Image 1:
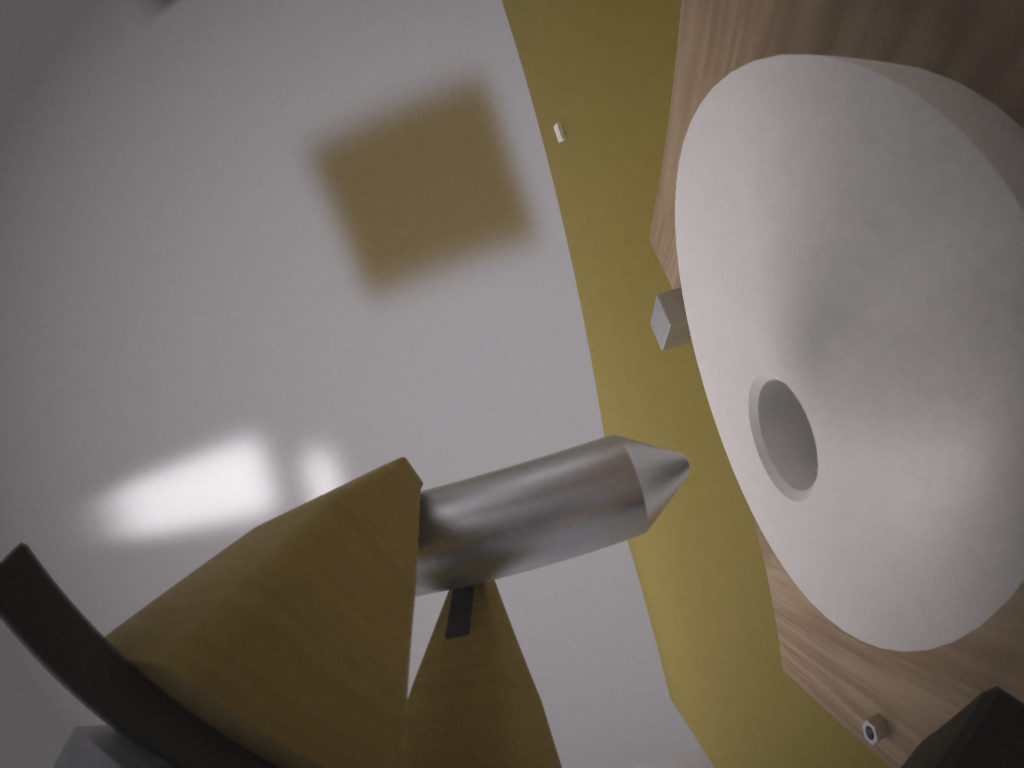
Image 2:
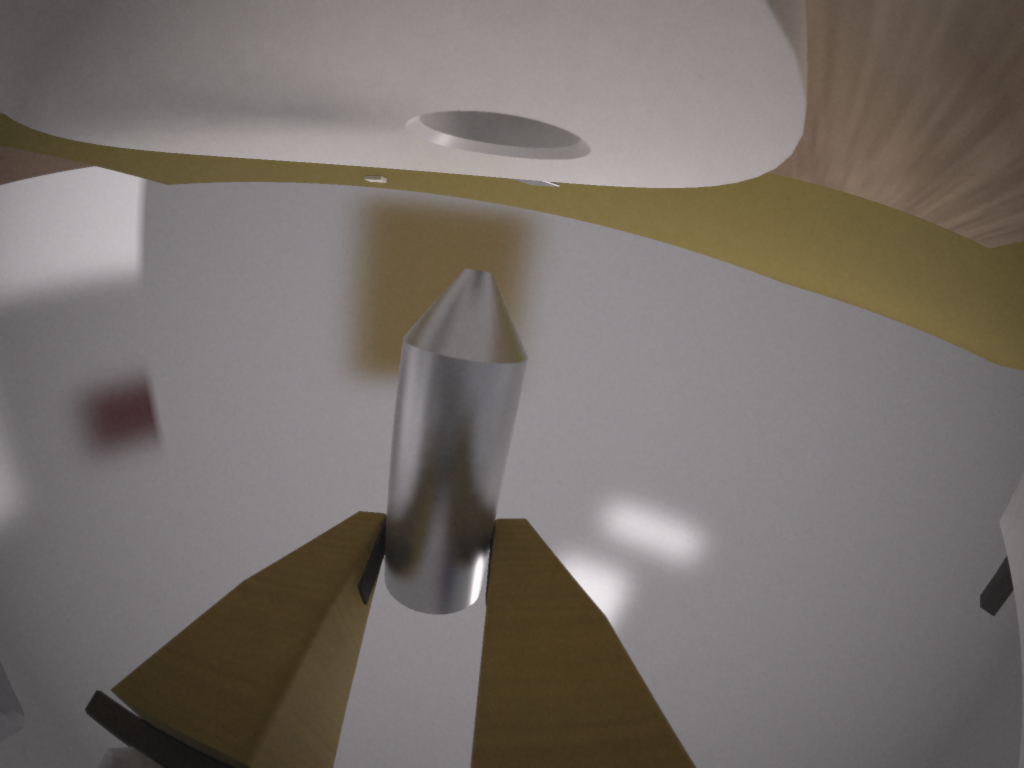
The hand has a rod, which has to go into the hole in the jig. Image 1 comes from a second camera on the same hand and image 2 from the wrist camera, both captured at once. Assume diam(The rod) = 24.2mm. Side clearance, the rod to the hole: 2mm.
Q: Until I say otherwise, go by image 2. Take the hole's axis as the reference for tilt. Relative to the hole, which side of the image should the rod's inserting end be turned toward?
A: Left
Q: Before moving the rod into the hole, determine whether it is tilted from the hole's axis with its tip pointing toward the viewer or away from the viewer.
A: away
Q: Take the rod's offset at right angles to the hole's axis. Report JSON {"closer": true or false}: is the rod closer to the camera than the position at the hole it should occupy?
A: {"closer": false}
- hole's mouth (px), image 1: [779, 438]
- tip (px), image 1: [684, 463]
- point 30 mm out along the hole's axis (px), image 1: [668, 481]
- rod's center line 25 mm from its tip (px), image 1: [584, 498]
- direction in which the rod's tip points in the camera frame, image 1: [0.96, -0.29, -0.01]
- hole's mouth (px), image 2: [498, 138]
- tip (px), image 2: [479, 270]
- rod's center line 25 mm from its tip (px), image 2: [457, 397]
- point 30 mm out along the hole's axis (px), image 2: [474, 303]
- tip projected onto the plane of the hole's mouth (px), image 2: [497, 143]
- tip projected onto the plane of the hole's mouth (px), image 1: [771, 430]
